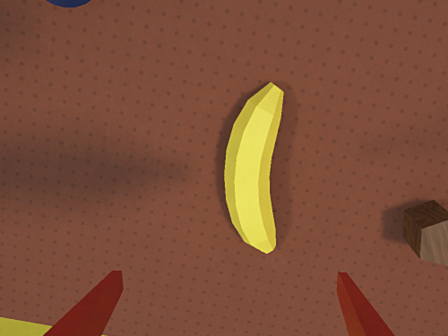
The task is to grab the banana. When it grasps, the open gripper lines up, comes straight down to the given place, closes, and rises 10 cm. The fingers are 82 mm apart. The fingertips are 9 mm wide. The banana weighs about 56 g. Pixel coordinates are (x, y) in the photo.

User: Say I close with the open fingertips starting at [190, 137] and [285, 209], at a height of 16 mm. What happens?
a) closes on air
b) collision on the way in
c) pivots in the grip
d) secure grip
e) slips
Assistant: e
